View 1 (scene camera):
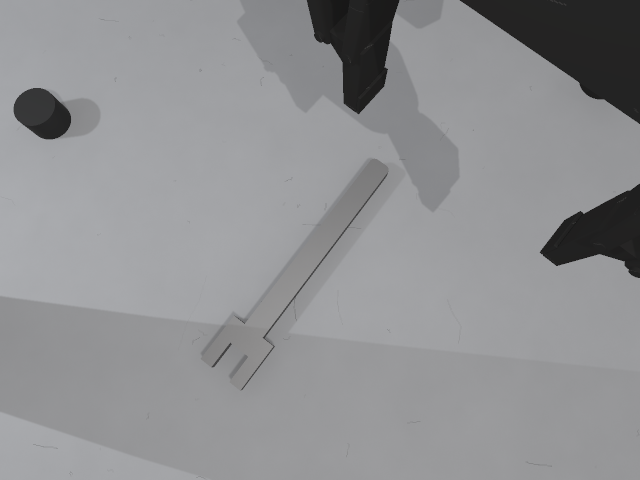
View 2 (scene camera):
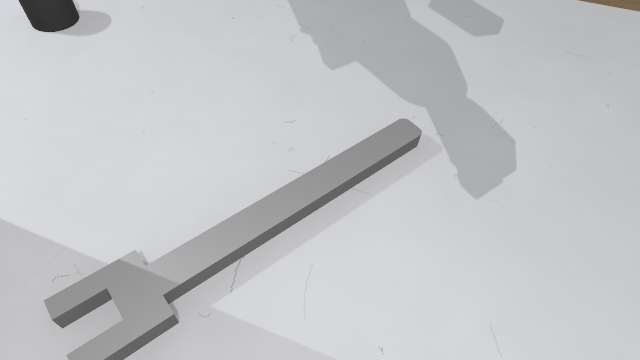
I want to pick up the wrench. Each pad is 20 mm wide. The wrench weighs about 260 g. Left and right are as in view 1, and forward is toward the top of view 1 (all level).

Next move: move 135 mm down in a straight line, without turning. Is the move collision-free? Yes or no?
No
